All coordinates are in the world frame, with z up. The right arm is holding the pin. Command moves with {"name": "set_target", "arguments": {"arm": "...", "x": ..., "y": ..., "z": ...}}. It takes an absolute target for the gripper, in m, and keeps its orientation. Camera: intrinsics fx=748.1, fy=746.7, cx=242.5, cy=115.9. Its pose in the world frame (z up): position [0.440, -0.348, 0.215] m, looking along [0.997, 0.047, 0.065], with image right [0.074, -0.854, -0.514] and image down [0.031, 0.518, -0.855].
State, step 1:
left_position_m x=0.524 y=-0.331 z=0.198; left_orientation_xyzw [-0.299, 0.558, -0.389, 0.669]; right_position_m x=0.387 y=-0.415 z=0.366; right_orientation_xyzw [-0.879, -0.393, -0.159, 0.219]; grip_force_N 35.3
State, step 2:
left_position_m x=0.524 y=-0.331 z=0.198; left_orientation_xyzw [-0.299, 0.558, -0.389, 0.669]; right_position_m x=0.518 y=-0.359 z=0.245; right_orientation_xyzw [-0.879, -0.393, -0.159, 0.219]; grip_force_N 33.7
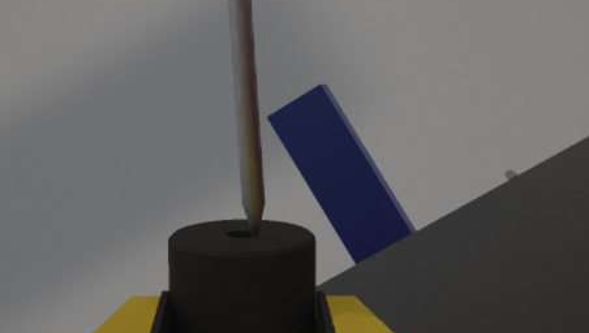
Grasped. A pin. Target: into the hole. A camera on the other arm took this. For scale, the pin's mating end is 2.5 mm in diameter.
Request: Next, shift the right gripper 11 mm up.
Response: {"name": "set_target", "arguments": {"arm": "right", "x": 0.518, "y": -0.359, "z": 0.256}}
